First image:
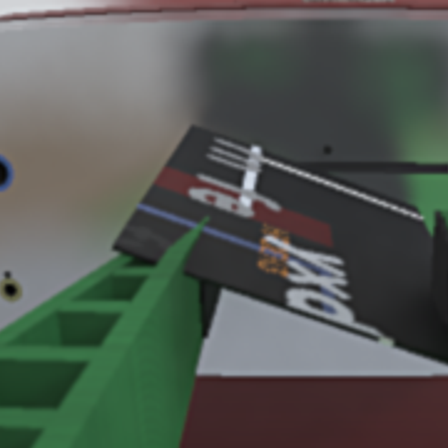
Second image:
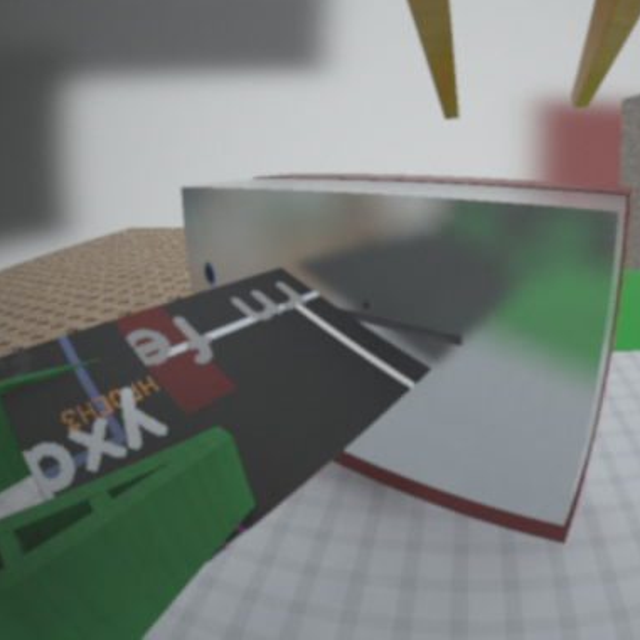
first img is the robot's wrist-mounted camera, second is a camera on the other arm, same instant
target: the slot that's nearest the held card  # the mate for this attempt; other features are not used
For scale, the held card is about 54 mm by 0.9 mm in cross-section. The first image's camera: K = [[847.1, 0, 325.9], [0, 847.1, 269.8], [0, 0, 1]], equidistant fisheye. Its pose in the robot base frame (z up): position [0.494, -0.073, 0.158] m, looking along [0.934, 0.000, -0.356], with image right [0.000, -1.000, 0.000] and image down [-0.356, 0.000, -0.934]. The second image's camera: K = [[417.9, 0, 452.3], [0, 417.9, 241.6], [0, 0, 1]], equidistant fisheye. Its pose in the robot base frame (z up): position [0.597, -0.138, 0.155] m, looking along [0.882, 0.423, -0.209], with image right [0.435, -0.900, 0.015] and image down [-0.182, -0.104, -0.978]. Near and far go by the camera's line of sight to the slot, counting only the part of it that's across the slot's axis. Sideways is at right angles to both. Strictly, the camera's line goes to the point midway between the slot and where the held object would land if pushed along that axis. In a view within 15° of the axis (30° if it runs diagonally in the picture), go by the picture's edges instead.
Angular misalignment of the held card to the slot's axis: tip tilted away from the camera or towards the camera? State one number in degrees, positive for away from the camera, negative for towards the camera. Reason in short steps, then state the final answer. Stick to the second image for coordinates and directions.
If it were straight, the held card would be seen about 45° from end-on
It's seen about 43° from end-on
Its rear end leans 45 - 43 = 2° towards the camera, so its tip points away from the camera
=> 2
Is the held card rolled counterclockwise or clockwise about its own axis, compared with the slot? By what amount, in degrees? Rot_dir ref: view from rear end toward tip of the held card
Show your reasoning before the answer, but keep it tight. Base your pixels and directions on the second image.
Across its tip, its midline runs from [284, 270] to [426, 366]
Matched to the slot, that would run from [283, 299] to [433, 334]
So it's rolled about 21° clockwise
=> clockwise, 21°
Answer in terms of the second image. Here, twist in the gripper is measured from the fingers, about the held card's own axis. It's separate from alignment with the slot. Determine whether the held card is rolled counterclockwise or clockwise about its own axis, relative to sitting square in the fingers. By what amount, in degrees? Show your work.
Across its tip, its midline runs from [284, 270] to [426, 366]
Square in the fingers, that would run from [283, 299] to [433, 334]
So it's rolled about 21° clockwise
=> clockwise, 21°
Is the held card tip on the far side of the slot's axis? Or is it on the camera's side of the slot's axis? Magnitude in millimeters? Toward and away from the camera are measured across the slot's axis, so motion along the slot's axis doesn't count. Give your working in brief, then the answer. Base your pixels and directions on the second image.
The second image: tip at [348, 315], slot at [367, 319]
The first image: tip at [305, 166], slot at [327, 167]
Let g be the gap along the axis, d the offset away from the second image's camera, and s the offset downward in the second image
s ≈ -3.3 mm
In the second image it looks 4.1 mm out along the axis: 0.69 g + 0.73 d + 0.02 s = 4.1
In the first image it looks -5.0 mm across the axis (right is positive): -0.84 d + 0.54 s = -5.0
Solving: g = 2.0 mm, d = 3.8 mm
=> far side, 3.8 mm
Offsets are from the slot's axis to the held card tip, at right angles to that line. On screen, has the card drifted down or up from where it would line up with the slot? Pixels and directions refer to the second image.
Up
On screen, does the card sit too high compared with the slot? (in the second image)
Yes
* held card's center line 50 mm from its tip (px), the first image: [309, 233]
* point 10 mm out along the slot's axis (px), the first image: [327, 178]
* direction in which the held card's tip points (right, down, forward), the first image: [-0.04, -0.34, 0.94]
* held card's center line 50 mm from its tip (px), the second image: [194, 393]
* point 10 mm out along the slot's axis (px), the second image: [343, 332]
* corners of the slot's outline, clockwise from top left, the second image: [295, 296], [462, 336], [462, 346], [296, 304]
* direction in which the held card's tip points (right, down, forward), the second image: [0.40, -0.17, 0.90]
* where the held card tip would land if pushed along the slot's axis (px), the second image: [352, 313]
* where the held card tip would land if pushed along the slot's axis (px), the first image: [305, 164]
